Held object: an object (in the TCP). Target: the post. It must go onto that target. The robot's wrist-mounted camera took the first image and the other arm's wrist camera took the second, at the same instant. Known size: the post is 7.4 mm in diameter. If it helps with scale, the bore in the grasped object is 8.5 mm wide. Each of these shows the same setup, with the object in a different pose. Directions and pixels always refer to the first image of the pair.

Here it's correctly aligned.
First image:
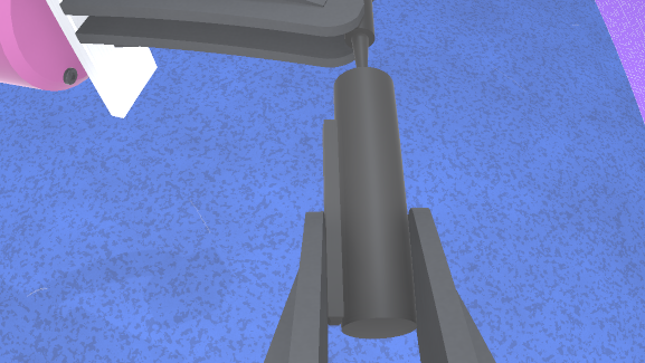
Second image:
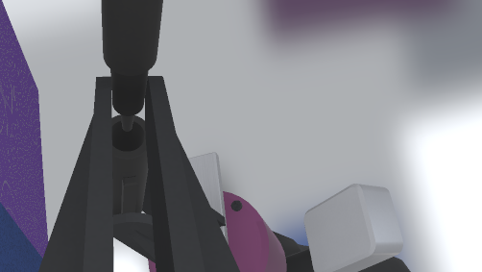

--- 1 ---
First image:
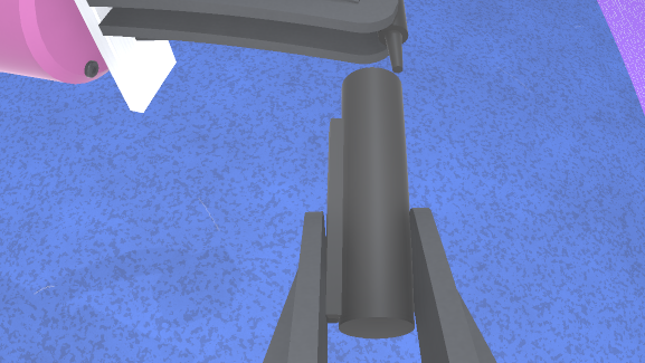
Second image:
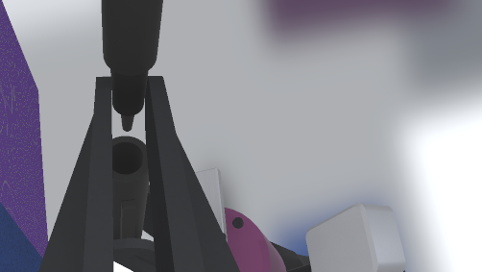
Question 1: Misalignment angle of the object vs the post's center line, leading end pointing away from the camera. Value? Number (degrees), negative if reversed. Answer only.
1

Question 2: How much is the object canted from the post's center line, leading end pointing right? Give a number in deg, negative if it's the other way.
2

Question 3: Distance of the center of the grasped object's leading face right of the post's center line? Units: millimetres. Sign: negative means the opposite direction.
-5.7
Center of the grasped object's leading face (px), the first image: (371, 86)
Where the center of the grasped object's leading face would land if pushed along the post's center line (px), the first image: (370, 71)

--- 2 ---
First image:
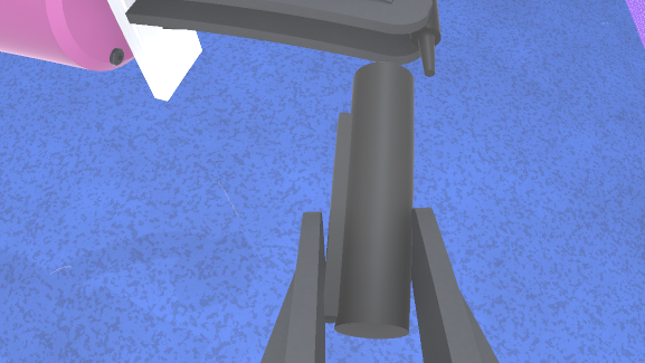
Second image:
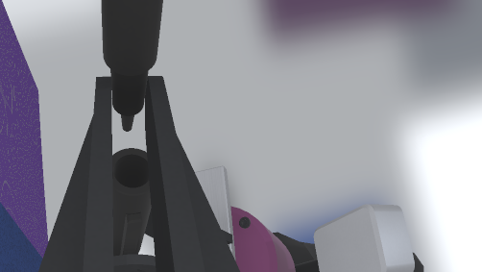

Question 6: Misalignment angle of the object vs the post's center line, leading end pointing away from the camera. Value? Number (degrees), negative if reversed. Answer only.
-2

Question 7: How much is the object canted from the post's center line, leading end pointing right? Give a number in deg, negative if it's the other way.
3

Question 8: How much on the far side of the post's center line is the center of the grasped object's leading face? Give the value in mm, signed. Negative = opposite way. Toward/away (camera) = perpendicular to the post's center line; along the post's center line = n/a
-2.1

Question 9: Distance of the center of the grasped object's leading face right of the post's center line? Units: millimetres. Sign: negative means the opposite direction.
-9.4
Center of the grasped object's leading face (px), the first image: (383, 80)
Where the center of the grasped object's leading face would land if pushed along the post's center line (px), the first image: (383, 69)

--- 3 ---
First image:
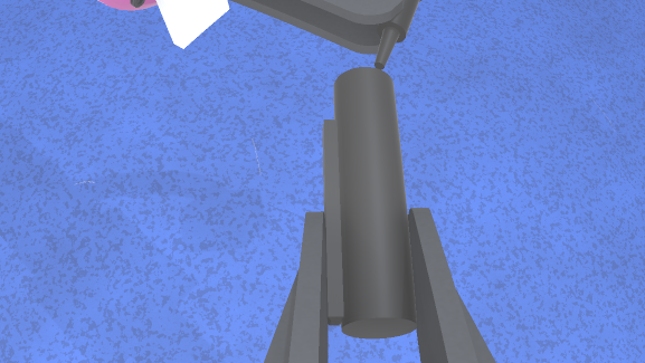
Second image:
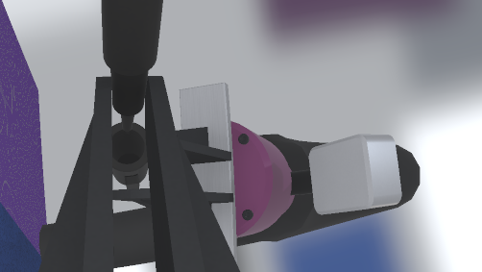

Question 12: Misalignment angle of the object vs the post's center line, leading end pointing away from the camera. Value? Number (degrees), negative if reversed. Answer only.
7

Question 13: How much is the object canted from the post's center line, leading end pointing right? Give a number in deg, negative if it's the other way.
-18

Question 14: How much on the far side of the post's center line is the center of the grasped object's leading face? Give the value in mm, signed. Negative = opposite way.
0.3

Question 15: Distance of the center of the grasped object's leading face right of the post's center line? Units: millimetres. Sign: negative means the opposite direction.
-1.6
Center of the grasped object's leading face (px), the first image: (363, 86)
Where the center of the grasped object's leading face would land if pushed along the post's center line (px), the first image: (371, 64)

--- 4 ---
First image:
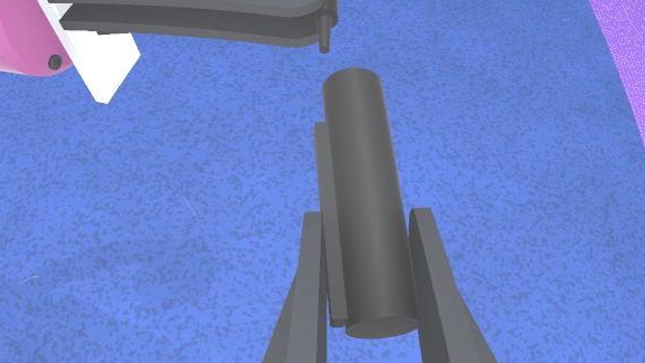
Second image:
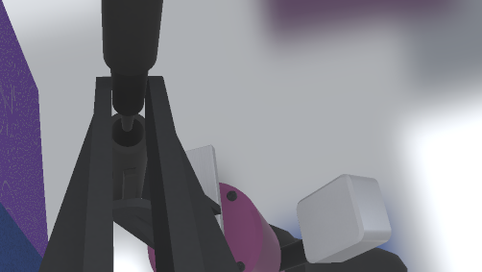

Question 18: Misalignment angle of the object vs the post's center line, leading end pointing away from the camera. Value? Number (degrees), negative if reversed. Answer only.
0

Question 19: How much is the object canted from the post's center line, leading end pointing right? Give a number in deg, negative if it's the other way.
-3

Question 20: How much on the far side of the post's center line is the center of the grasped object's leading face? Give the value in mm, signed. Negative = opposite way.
-0.5

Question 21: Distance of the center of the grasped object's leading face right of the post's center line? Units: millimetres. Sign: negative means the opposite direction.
5.4
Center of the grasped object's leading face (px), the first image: (351, 86)
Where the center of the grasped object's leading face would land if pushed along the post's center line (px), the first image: (349, 47)
